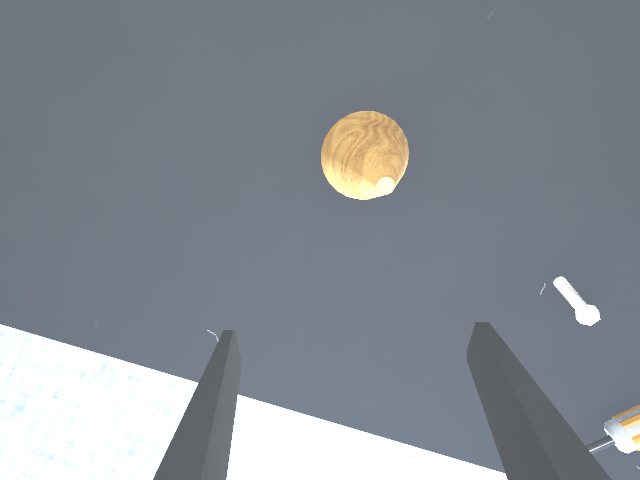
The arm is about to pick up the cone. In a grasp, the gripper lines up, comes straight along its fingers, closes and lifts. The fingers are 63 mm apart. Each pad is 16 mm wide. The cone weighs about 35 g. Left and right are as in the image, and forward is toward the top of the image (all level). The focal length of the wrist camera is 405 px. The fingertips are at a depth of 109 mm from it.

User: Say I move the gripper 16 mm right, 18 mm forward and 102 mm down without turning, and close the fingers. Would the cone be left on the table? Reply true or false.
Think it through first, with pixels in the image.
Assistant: Open fingertips: (303, 185) and (431, 182)
Their height above the table: 46 mm
Way in: clear.
The fingers overlap it by 24 mm from their tips.
Width at the pads: 21 mm
Once gripped, the pads press on it about 20° from head-on.
Weight: about 35 g
Center of mass: (369, 163)
The pads can hold that.
Answer: false

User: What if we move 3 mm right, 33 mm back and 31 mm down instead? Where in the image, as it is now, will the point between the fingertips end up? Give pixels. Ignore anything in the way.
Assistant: (351, 365)

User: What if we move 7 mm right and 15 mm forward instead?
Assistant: (385, 291)

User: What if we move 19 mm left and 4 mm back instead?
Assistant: (283, 354)
